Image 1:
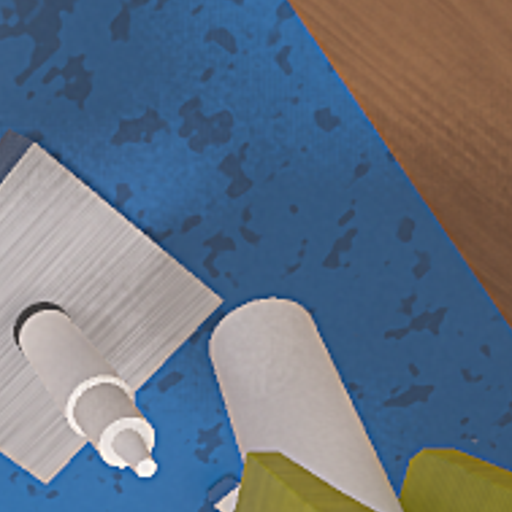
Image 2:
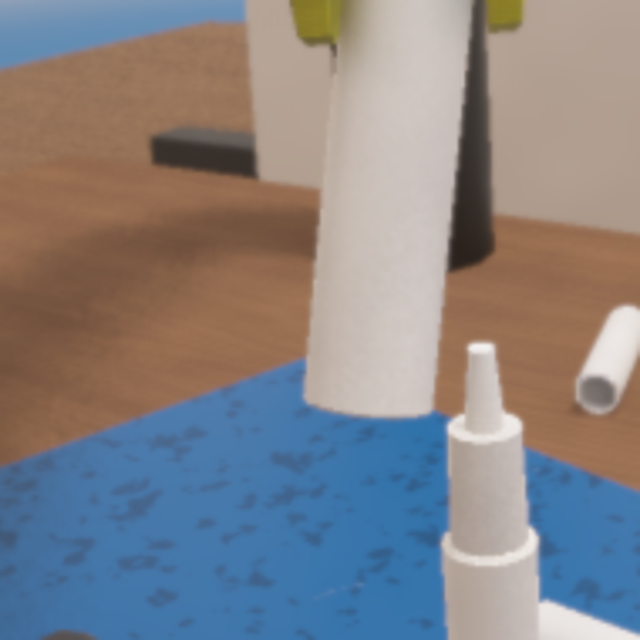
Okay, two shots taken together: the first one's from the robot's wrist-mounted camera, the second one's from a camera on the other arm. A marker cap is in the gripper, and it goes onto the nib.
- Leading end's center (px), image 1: (260, 339)
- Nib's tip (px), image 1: (146, 468)
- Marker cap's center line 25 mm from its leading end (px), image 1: (303, 450)
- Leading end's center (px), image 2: (367, 406)
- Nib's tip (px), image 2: (481, 347)
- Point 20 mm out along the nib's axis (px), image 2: (474, 179)
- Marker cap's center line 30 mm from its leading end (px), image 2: (396, 108)
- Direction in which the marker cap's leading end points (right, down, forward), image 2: [-0.10, 0.99, 0.05]
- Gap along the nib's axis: 2 mm
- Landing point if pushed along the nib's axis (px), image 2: (369, 426)
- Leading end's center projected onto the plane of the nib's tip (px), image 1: (253, 334)
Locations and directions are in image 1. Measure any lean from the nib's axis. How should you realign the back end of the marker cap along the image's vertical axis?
Tilt it up
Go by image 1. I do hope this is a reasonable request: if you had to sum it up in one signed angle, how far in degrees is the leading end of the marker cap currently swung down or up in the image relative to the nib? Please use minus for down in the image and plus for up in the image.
+15°
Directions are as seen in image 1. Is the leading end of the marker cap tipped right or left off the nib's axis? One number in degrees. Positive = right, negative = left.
+8
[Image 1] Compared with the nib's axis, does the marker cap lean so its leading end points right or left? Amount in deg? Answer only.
Right, 8°
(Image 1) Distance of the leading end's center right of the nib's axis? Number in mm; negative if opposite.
+11
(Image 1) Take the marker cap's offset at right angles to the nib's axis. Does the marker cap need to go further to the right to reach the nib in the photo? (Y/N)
N
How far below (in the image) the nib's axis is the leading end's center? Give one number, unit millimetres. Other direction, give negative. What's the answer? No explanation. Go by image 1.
-21
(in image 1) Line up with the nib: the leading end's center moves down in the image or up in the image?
Down
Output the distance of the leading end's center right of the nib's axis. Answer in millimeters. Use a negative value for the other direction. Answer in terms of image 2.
-13
